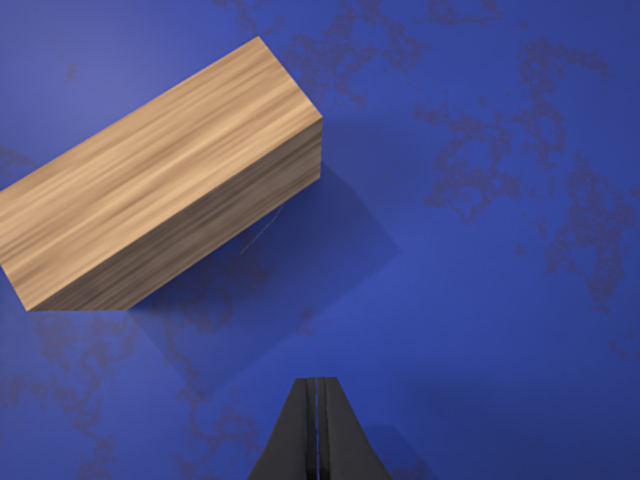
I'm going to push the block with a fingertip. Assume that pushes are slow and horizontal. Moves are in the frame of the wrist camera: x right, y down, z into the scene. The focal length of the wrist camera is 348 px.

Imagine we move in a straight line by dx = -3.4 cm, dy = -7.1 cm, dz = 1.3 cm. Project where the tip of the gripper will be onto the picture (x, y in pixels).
[200, 123]

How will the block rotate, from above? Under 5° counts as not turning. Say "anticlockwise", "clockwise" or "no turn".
anticlockwise

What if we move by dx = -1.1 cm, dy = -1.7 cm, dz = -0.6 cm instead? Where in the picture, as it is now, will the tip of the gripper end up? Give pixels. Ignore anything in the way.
[269, 322]

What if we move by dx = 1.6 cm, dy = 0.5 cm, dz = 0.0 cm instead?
[378, 405]

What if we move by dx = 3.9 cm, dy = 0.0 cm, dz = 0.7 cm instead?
[457, 374]

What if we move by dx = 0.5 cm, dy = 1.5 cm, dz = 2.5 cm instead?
[333, 398]
